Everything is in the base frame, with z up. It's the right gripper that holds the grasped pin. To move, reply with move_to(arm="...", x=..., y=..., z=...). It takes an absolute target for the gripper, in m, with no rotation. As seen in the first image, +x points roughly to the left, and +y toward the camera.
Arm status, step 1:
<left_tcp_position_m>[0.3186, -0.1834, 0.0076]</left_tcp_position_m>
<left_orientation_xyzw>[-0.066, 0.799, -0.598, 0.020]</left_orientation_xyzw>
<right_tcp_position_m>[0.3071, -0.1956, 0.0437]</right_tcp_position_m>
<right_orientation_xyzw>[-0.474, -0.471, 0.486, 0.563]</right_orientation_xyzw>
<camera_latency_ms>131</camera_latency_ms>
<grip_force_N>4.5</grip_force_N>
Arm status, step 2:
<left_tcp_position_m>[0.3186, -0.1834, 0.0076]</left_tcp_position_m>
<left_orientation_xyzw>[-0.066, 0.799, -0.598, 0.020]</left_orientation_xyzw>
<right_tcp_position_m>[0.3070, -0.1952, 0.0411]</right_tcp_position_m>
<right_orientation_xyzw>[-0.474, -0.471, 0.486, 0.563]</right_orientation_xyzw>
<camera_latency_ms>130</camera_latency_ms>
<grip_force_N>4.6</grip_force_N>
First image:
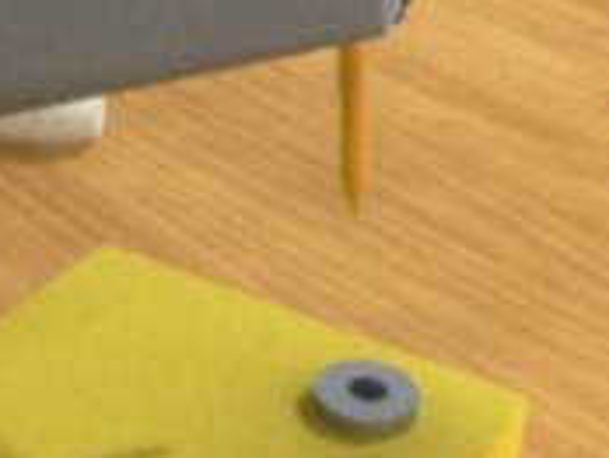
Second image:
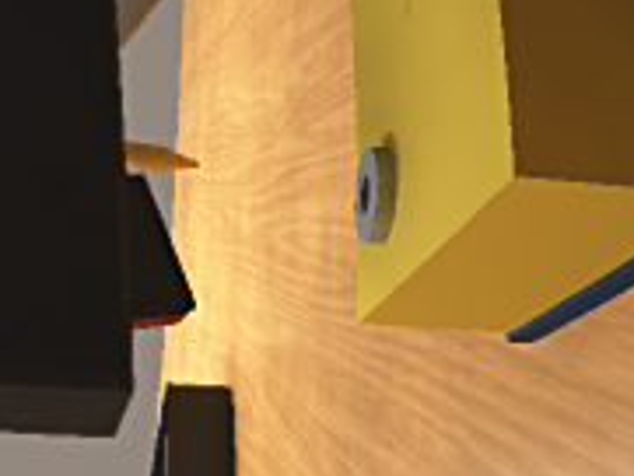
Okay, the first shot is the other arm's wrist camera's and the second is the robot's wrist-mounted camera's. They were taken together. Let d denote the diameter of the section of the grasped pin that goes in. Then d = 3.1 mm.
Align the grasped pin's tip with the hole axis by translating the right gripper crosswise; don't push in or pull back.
move_to(arm="right", x=0.3036, y=-0.1951, z=0.0411)
